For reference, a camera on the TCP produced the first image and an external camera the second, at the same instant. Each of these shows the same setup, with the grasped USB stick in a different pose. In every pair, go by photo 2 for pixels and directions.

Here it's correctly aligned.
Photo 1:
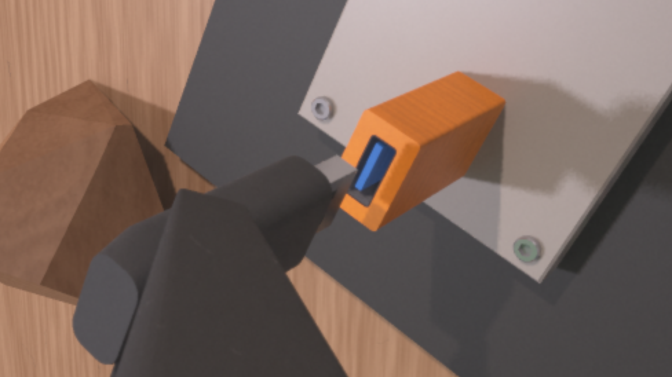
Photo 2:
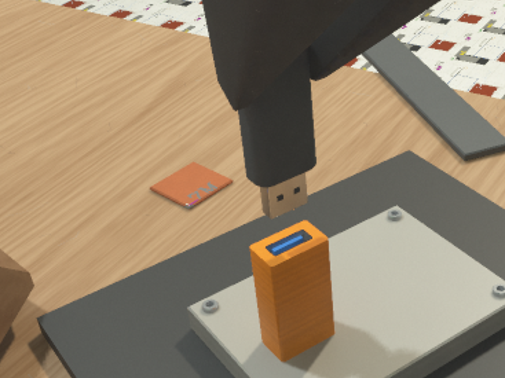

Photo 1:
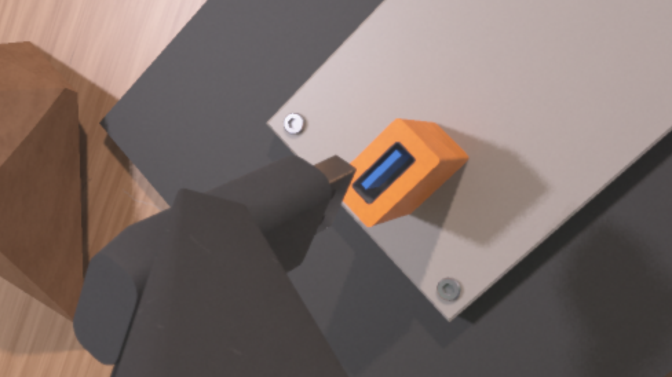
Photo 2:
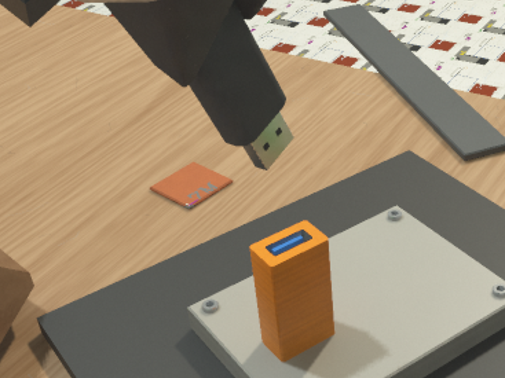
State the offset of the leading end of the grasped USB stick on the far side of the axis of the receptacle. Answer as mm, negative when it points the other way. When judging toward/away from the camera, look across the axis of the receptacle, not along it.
-2
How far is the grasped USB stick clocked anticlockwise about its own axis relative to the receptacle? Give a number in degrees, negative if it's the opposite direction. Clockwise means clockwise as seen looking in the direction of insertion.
15
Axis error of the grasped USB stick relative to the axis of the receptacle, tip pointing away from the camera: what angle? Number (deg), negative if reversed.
10
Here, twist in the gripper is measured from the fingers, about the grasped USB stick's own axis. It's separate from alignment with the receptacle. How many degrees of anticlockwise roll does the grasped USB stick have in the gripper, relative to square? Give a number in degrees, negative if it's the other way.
2
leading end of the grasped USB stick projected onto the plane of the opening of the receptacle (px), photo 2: [284, 246]
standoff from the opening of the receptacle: 31 mm

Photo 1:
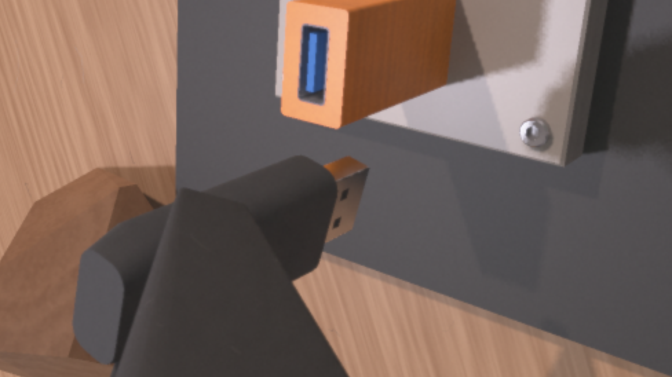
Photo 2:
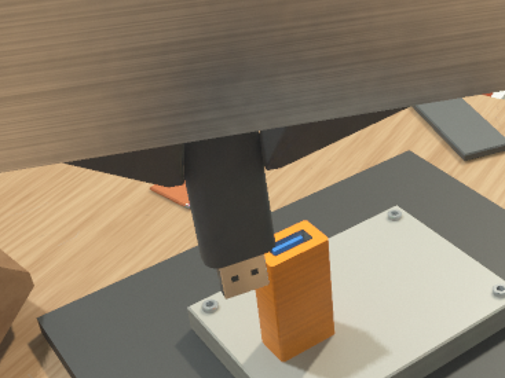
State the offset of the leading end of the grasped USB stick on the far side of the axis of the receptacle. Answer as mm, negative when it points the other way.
-17
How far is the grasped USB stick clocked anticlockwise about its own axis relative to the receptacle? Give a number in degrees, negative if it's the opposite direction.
-12
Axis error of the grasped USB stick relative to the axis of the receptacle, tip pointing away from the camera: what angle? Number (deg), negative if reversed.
-2
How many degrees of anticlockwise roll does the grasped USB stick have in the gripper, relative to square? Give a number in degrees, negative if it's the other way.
9
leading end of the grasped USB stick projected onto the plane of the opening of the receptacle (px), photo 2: [245, 288]
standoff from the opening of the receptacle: 0 mm

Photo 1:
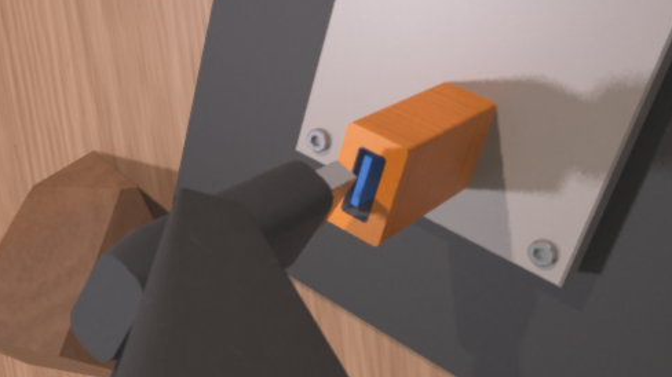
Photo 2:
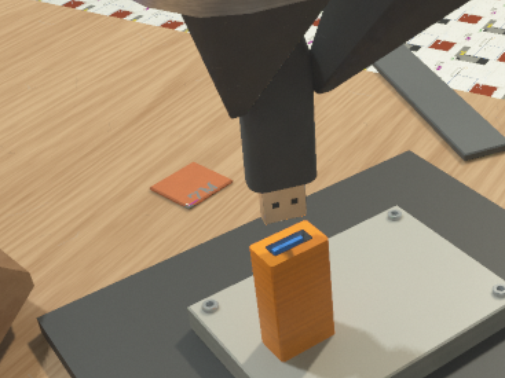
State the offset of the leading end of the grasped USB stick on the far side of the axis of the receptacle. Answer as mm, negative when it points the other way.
1
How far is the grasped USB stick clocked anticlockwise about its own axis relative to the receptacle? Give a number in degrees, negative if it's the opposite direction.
-16
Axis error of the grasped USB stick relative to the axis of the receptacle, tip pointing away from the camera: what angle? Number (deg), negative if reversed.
0
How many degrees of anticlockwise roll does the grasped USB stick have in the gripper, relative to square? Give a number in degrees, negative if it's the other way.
-7
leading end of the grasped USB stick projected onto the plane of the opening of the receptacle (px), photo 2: [286, 239]
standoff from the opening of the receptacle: 8 mm

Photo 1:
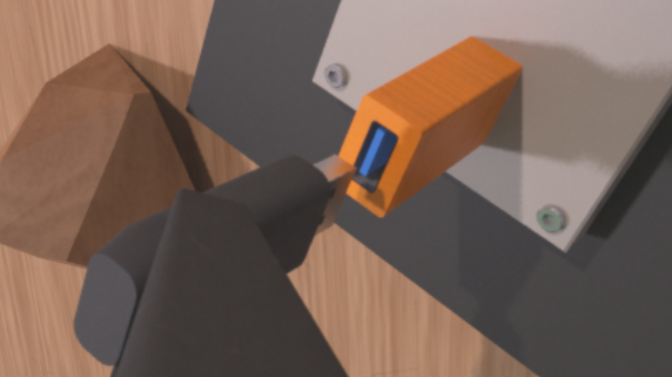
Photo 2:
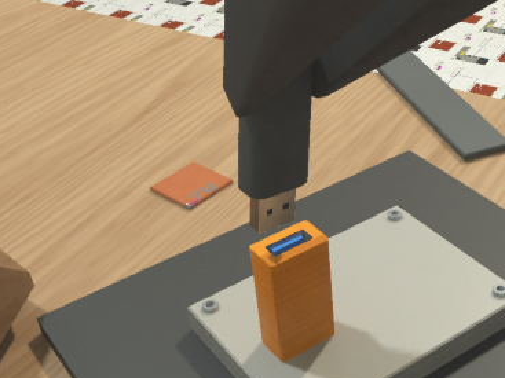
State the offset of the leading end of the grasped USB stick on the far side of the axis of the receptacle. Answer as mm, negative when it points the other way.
-1
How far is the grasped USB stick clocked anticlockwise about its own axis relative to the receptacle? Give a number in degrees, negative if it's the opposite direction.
3
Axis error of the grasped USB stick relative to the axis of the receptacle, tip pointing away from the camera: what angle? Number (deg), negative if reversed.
-4
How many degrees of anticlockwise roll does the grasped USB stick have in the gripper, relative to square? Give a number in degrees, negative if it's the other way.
3
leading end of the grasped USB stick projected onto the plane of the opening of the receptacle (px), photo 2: [275, 246]
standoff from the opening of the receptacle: 8 mm

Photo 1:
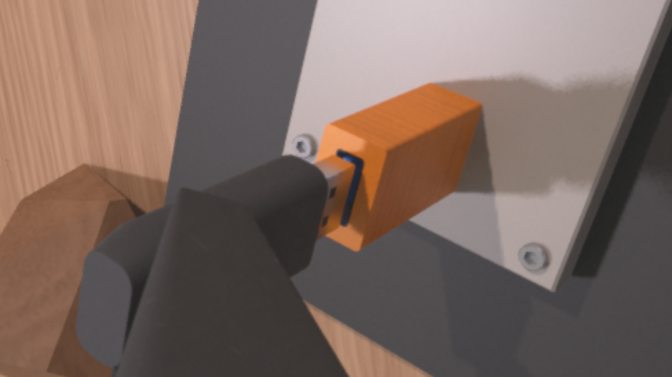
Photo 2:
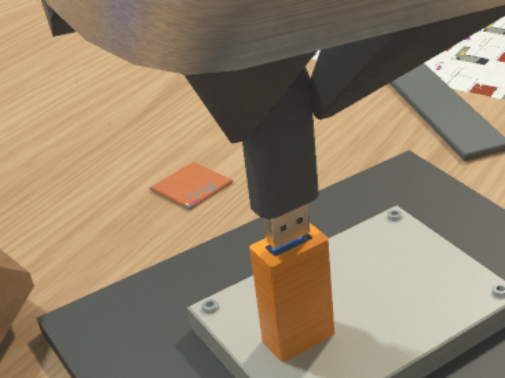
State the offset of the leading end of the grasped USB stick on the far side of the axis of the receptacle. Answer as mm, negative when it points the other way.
0
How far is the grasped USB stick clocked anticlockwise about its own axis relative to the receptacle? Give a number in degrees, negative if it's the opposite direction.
0
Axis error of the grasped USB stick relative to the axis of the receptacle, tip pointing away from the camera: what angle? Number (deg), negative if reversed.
0
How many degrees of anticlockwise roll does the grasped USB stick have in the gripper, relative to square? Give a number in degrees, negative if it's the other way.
11
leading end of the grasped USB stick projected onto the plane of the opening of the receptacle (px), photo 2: [289, 242]
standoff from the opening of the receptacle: 2 mm
